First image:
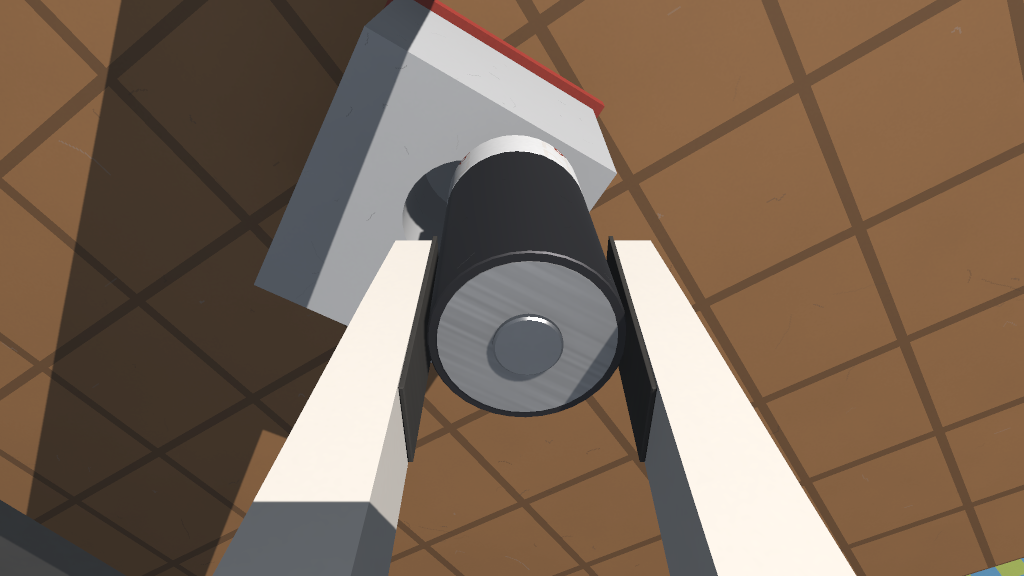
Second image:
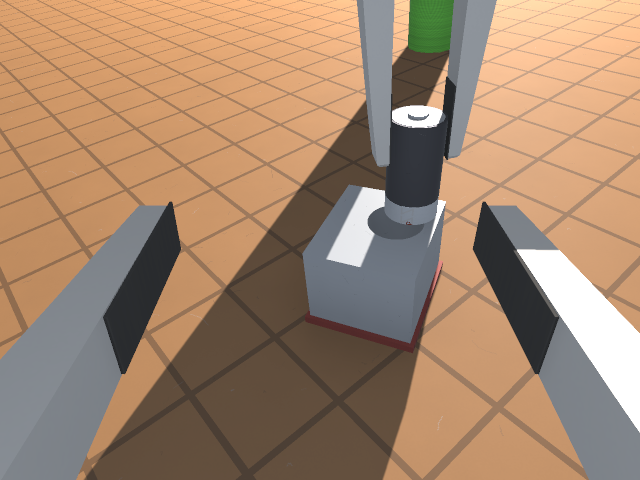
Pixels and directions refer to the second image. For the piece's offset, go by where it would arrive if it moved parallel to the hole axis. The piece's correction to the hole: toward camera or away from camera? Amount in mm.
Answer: Toward camera, 8.4 mm.

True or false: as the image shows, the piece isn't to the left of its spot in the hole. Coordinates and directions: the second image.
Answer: True

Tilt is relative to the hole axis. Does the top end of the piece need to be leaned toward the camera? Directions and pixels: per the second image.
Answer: Yes
